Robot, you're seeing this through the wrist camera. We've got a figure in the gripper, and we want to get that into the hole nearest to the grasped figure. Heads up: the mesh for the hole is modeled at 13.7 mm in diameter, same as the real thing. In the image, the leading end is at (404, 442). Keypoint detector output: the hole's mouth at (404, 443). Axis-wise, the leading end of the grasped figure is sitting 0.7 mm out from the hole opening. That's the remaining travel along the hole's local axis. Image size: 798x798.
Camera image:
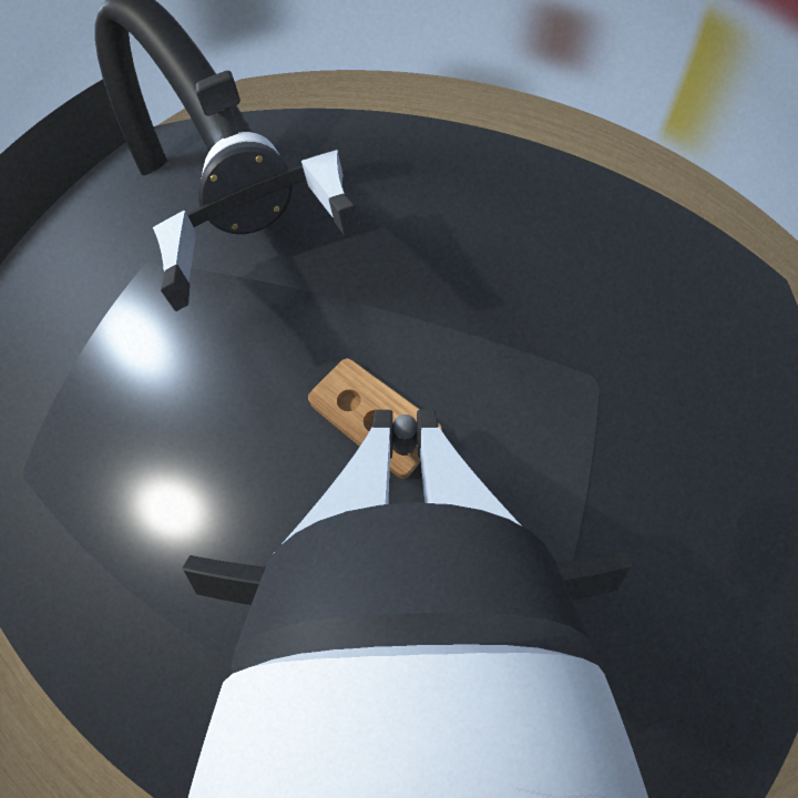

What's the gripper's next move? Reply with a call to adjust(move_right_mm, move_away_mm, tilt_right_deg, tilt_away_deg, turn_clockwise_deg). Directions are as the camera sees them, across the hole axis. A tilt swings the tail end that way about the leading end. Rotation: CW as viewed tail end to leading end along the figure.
adjust(0.0, 0.0, 0, 0, 0)
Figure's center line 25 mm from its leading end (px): (405, 425)
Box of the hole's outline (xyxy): [391, 431, 417, 455]
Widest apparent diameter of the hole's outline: 26 px
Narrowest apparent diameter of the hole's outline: 24 px
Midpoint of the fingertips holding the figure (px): (404, 424)
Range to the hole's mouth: 18.8 cm
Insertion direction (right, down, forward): [0.00, 0.42, 0.91]
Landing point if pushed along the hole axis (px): (404, 443)
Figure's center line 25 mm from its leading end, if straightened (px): (405, 426)
